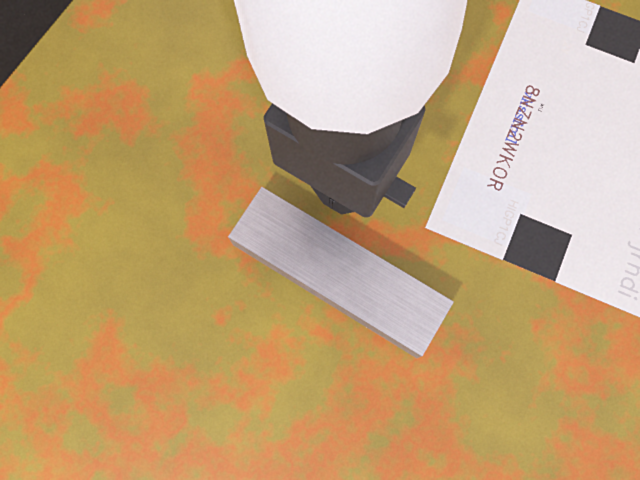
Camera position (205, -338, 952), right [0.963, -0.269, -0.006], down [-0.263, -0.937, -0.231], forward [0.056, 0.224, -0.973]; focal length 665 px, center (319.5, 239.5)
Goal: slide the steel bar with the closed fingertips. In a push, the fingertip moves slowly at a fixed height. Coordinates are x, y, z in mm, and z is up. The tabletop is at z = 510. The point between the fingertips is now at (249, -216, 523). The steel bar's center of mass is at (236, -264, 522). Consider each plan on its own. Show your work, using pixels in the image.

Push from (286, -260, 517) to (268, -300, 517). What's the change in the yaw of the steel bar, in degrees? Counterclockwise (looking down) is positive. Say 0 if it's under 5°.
Center of mass: (339, 272)
Path: (409, 248) to (401, 312)
Looking along the push, its line passes 44 mm left of the center of mass.
Pushing on the left turns it clockwise.
Answer: -20

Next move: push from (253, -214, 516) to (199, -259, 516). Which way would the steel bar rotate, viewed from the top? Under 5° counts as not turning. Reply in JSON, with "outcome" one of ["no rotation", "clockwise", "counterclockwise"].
Center of mass: (339, 272)
Path: (342, 197) to (284, 281)
Looking along the push, its line passes 27 mm right of the center of mass.
Pushing on the right turns it counterclockwise.
Answer: {"outcome": "counterclockwise"}

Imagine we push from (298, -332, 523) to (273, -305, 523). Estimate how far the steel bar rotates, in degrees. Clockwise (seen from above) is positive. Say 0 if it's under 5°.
Center of mass: (339, 272)
Path: (462, 347) to (412, 317)
The line of the push goes through the center of mass.
That leaves almost no lever to turn it.
Answer: 0

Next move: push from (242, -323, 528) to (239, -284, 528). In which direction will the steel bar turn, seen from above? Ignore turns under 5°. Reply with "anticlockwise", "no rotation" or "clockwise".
Center of mass: (339, 272)
Path: (375, 357) to (353, 298)
Looking along the push, its line passes 2 mm right of the center of mass.
The fingertip meets that side 52° from head-on, so it slides along it, and the force ends up right of the center of mass.
That turns it counterclockwise.
Answer: anticlockwise

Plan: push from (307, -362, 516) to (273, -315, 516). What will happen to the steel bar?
Center of mass: (339, 272)
Path: (488, 390) to (415, 333)
Looking along the push, its line passes 1 mm right of the center of mass.
That leaves almost no lever to turn it.
Answer: It slides along with almost no turn.
